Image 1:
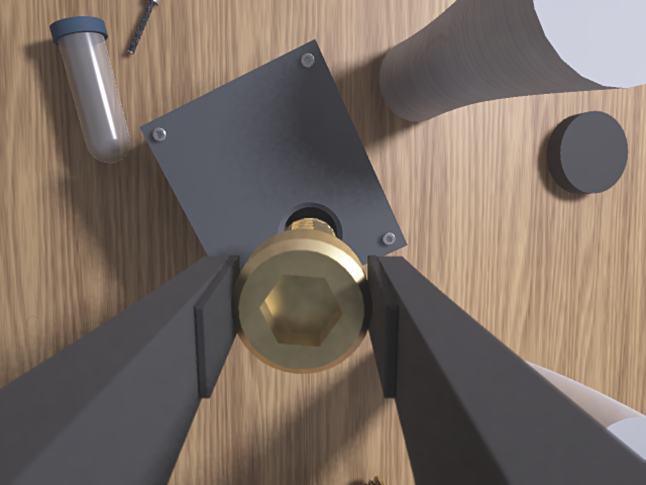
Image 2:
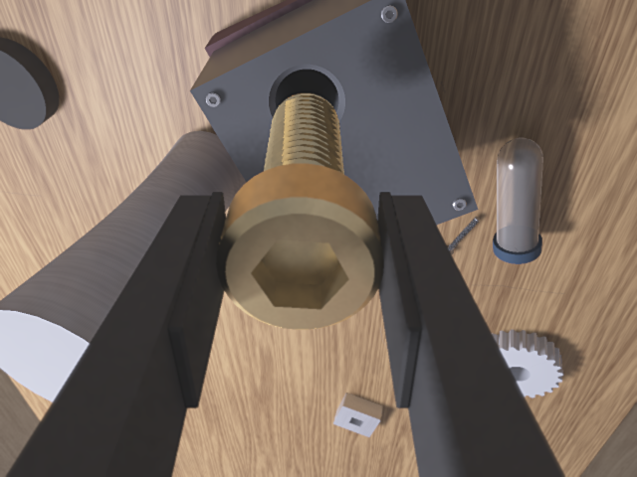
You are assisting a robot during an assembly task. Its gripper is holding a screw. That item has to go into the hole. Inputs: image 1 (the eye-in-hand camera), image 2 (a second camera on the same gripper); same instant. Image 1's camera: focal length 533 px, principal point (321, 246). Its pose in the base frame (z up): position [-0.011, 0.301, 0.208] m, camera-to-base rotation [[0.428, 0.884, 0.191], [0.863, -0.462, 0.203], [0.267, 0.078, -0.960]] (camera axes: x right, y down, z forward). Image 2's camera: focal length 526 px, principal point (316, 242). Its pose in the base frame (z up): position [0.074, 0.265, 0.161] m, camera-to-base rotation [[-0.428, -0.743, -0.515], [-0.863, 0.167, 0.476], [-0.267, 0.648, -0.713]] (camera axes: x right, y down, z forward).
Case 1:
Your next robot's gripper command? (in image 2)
It's lined up and straight, so guide it straight in.
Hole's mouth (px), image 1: (310, 234)
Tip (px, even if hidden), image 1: (309, 245)
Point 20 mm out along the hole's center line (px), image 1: (309, 245)
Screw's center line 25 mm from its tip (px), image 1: (307, 262)
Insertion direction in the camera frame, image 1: [0.00, -0.21, 0.98]
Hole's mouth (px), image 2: (307, 103)
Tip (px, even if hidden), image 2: (305, 124)
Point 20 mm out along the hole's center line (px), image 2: (305, 127)
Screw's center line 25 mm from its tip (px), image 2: (304, 163)
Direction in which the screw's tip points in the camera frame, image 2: [0.00, -0.58, 0.82]
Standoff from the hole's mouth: 18 mm
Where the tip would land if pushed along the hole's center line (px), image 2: (306, 102)
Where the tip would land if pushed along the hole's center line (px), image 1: (310, 235)
